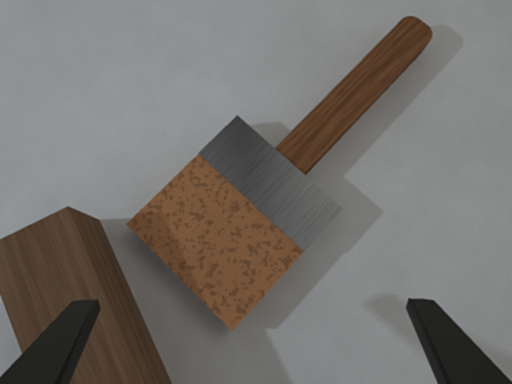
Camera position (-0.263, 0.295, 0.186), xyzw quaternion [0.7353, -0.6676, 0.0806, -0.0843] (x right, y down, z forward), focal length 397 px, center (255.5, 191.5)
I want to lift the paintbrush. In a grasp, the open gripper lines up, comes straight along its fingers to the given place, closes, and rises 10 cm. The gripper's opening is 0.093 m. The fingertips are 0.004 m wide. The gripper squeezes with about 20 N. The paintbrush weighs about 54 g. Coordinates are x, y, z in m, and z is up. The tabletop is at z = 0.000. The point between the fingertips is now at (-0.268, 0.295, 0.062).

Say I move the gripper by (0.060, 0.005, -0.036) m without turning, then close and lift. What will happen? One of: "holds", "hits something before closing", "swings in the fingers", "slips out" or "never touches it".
never touches it

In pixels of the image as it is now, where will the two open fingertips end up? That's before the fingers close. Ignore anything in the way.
(146, 153) and (364, 153)

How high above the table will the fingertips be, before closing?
0.026 m

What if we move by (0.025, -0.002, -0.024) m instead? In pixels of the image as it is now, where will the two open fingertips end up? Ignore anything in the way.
(141, 233) and (388, 232)

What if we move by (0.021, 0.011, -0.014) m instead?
(94, 237) and (360, 236)

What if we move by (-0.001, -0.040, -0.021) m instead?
(233, 313) and (497, 313)

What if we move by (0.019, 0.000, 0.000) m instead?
(110, 241) and (407, 240)
